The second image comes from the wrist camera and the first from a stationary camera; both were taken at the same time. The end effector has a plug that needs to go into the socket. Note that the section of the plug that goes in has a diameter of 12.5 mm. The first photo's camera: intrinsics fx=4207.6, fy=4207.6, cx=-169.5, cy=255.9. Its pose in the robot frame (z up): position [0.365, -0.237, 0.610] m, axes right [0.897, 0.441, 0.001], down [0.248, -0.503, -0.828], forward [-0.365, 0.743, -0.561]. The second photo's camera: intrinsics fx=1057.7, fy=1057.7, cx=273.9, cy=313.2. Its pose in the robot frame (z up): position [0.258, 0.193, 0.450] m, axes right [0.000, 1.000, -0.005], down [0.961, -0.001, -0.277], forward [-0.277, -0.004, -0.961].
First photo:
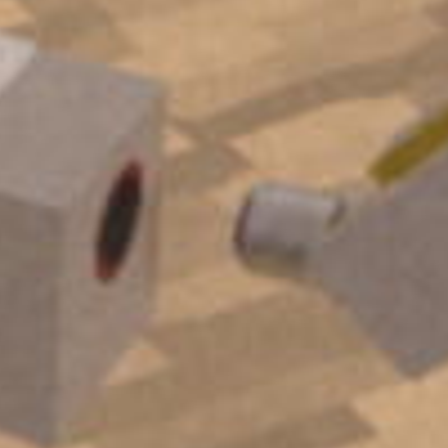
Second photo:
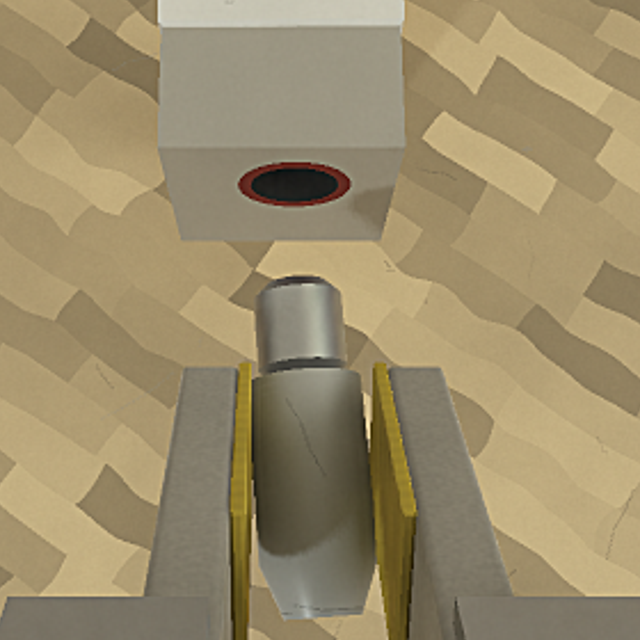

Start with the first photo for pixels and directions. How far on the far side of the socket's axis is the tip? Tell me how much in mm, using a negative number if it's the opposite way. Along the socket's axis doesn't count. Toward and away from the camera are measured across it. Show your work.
The first photo: tip at [243, 223], socket at [119, 221]
The second photo: tip at [296, 285], socket at [294, 185]
Let g be the gap along the axis, d the offset away from the first photo's camera, and s the offset downward in the first photo
s ≈ -3.9 mm
In the first photo it looks 15.6 mm out along the axis: 0.95 g + 0.3 d = 15.6
In the second photo it looks 0.2 mm across the axis (right is positive): 0.81 d - 0.59 s = 0.2
Solving: g = 17.2 mm, d = -2.6 mm
So: -2.6

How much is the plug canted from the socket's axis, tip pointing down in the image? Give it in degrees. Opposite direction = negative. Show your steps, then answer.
Tip at [243, 223]
10 mm back along its center line: [317, 239]
If it were straight, that would be at [315, 242]
The difference has a component of 3.3 px up in the image
At about 7.75 px/mm, that's 3.3 / 7.75 = 0.4 mm
Its rear end leans asin(0.4 / 10) = 2° that way, so its tip points down in the image
So: 2

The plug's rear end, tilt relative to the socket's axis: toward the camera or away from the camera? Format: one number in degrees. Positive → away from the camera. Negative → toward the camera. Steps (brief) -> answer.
Tip at [243, 223]
10 mm back along its center line: [317, 239]
If it were straight, that would be at [315, 242]
The difference has a component of 1.2 px away from the camera
At about 2.03 px/mm, that's 1.2 / 2.03 = 0.6 mm
Its rear end leans asin(0.6 / 10) = 3° that way, so its tip points toward the camera
So: 3
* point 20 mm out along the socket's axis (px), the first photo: [260, 259]
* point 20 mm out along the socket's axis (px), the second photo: [295, 312]
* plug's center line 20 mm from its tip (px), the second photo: [307, 424]
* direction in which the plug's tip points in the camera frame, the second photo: [-0.07, -0.96, 0.28]
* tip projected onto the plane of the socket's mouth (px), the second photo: [295, 172]
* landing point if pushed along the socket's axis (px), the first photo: [120, 191]

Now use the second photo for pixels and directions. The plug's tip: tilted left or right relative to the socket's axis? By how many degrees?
4° left

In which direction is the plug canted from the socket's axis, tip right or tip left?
left
